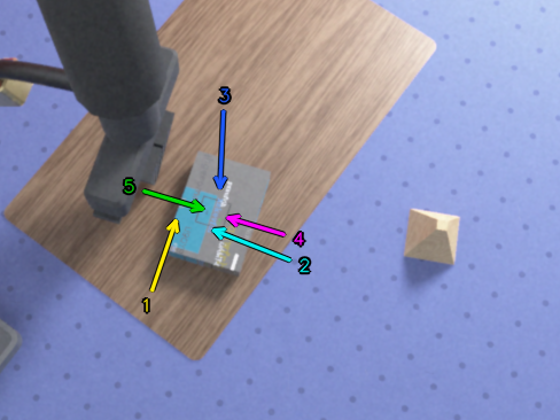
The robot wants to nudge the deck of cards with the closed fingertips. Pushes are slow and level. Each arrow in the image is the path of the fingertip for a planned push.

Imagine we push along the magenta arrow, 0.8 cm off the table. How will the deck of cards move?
It slides along with almost no turn.

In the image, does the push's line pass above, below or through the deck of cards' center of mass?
Through it

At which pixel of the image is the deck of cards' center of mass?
(218, 213)

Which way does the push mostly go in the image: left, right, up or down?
left

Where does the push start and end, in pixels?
From (283, 234) to (228, 217)
